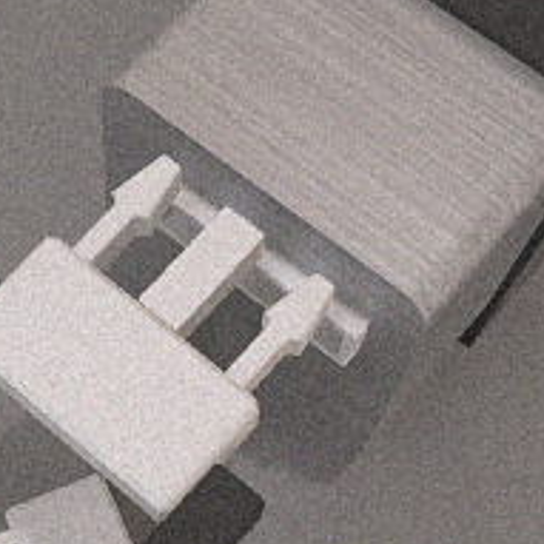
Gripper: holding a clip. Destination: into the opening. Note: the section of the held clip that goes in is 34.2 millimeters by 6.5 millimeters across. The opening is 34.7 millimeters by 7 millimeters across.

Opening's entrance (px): [248, 277]
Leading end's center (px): [246, 229]
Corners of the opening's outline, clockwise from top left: [160, 198], [344, 336], [336, 356], [159, 222]
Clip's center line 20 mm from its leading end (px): [150, 332]
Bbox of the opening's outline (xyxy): [159, 198, 344, 356]
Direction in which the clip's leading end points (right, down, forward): [0.67, -0.73, 0.15]
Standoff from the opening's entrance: 1 mm
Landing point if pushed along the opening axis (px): [249, 226]
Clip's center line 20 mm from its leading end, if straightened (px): [152, 330]
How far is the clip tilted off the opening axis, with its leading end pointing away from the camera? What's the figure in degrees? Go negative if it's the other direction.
-4
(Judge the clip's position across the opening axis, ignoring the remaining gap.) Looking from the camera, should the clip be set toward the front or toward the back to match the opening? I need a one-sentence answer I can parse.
It should be set toward the back.
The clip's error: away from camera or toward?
Toward the camera.
